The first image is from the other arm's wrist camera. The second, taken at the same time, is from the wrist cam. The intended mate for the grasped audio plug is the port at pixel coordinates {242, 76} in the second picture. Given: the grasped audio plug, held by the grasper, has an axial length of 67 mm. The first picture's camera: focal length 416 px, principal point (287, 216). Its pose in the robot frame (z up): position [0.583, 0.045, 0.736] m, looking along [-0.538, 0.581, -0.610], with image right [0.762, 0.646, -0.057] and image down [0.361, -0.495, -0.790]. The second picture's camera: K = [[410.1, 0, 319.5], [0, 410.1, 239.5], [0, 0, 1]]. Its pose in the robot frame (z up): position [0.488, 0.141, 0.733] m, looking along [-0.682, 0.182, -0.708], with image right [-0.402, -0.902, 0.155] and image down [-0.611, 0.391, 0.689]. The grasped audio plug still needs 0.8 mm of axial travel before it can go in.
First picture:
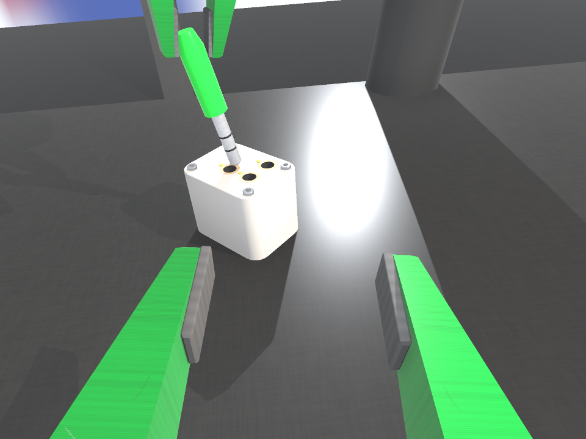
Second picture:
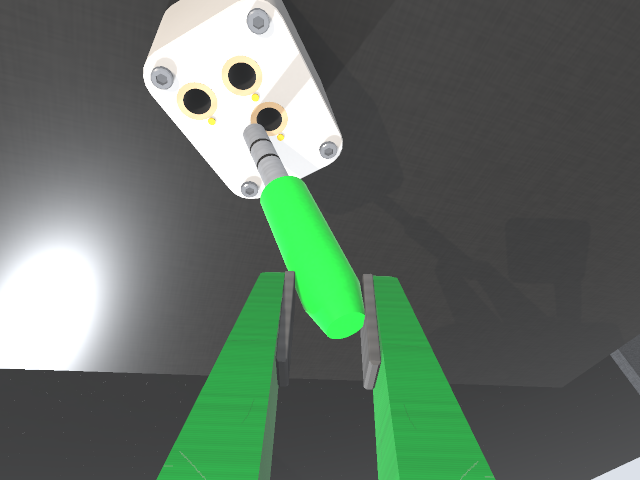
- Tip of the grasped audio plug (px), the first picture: (236, 162)
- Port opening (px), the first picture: (249, 177)
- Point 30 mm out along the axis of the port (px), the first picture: (241, 120)
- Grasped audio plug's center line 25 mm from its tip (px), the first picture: (219, 120)
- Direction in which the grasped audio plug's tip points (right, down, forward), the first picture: [0.24, 0.73, 0.64]
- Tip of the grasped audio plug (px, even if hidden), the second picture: (253, 132)
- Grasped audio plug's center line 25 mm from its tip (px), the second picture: (278, 183)
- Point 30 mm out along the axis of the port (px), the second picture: (245, 136)
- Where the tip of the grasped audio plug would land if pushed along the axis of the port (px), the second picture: (253, 130)
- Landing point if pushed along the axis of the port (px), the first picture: (236, 163)

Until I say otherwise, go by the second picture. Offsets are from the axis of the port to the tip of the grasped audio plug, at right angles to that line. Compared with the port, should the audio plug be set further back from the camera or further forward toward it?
Further forward

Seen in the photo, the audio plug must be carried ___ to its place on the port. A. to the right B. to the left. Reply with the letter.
B

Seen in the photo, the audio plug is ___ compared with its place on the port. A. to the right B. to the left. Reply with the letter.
A

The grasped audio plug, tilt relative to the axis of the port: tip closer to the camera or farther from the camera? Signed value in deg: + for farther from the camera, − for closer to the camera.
-1

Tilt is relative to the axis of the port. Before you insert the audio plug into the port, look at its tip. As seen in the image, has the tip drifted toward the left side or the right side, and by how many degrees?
The left side, 11 degrees
